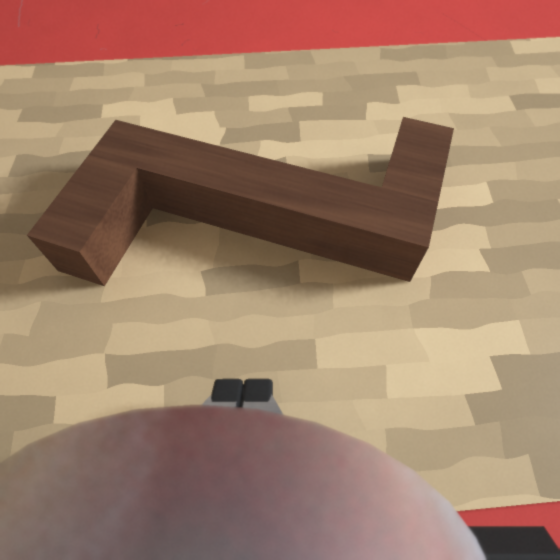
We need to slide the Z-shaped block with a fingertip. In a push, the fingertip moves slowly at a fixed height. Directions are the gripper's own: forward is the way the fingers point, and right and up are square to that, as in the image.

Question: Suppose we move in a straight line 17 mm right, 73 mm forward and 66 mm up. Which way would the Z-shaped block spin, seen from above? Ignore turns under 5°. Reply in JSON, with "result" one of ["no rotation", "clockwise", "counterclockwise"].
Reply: {"result": "counterclockwise"}
